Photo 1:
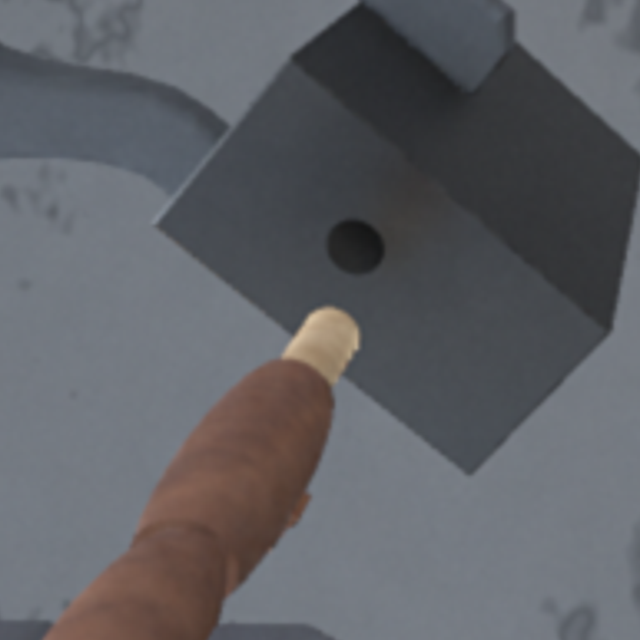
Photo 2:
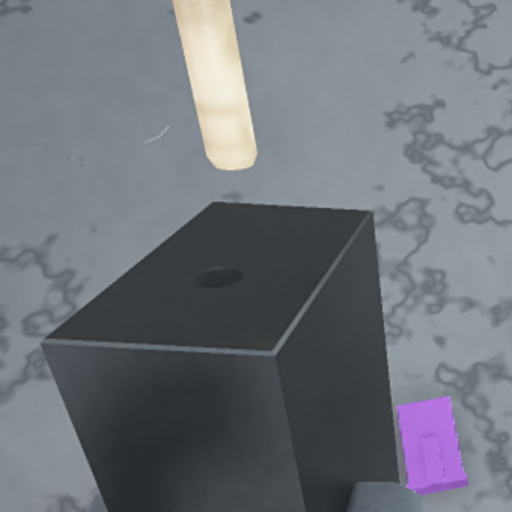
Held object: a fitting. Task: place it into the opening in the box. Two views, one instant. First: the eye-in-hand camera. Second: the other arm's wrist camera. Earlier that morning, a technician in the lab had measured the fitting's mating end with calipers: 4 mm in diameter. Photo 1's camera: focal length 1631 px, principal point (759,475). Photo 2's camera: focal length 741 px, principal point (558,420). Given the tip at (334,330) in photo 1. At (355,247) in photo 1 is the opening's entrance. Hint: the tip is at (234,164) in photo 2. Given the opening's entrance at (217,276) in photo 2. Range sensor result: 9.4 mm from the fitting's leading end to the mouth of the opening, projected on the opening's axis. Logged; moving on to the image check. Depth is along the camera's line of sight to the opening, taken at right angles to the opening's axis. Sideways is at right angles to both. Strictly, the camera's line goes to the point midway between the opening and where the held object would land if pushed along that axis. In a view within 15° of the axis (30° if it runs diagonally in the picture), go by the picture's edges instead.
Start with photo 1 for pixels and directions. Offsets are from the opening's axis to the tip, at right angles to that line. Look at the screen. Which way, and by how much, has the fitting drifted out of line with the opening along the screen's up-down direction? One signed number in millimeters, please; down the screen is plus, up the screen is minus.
+3.5 mm
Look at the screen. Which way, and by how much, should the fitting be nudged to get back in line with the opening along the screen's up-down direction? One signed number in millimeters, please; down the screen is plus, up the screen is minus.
-3.5 mm
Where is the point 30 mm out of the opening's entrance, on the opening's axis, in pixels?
(253,392)
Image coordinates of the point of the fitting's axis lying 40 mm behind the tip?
(163,597)
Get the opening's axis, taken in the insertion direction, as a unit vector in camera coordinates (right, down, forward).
[-0.02, -0.43, 0.90]
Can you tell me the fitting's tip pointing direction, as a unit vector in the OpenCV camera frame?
[-0.02, -0.43, 0.90]
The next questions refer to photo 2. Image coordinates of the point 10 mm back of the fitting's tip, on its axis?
(207,32)
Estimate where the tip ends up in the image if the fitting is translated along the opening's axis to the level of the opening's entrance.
(255,267)
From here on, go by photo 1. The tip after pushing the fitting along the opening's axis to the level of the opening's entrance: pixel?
(360,289)
